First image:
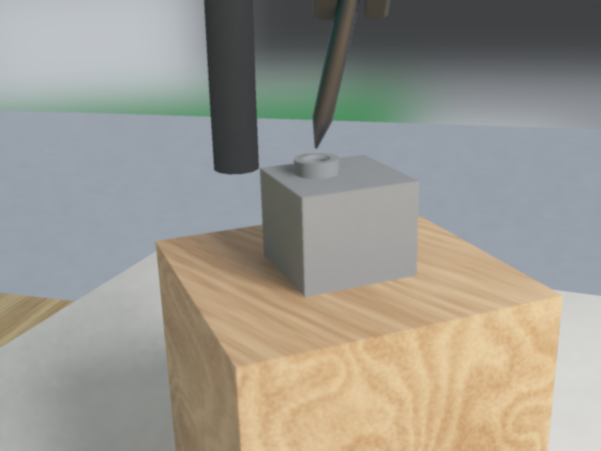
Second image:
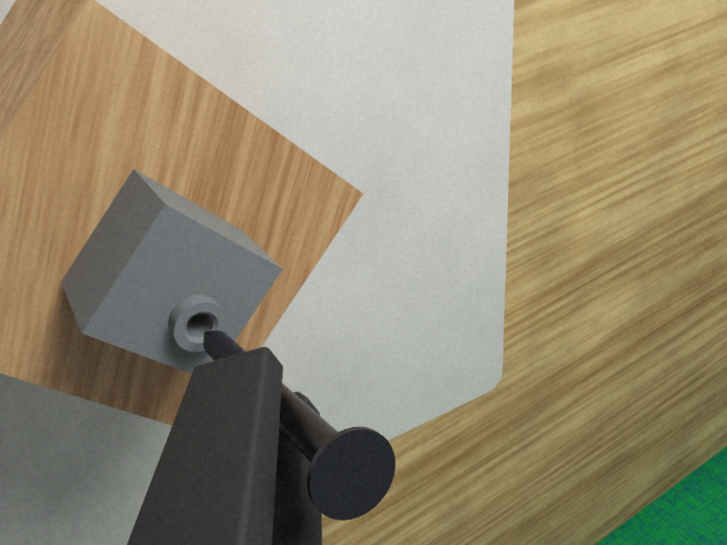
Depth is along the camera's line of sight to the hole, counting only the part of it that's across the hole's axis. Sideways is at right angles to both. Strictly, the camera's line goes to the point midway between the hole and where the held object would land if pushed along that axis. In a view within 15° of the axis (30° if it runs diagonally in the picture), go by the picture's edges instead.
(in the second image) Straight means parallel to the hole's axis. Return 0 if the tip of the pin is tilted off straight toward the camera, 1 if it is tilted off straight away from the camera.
1
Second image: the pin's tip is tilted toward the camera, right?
no
